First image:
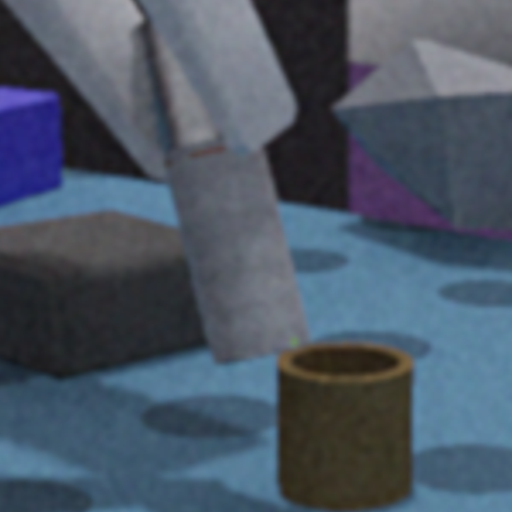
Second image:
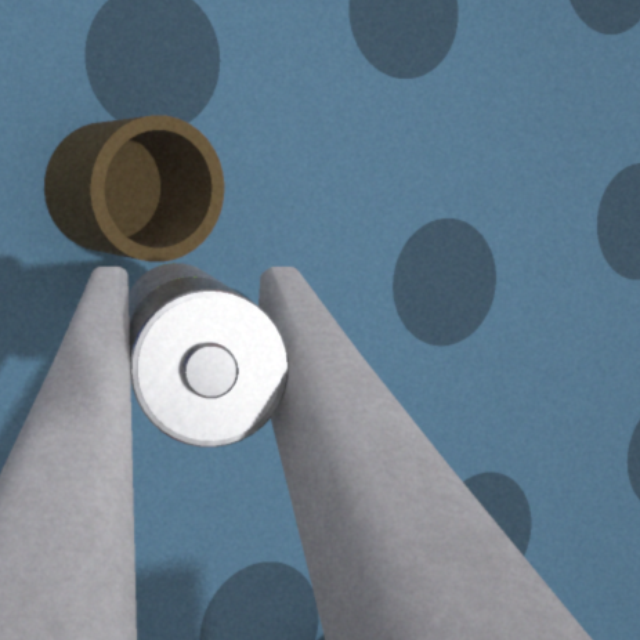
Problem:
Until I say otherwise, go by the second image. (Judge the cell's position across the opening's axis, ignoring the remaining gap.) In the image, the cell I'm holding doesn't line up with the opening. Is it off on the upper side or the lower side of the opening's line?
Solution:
lower
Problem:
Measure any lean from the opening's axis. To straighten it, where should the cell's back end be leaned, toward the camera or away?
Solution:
It should be leaned away from the camera.
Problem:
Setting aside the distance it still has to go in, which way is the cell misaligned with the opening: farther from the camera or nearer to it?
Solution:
Farther
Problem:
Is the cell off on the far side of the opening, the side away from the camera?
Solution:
Yes
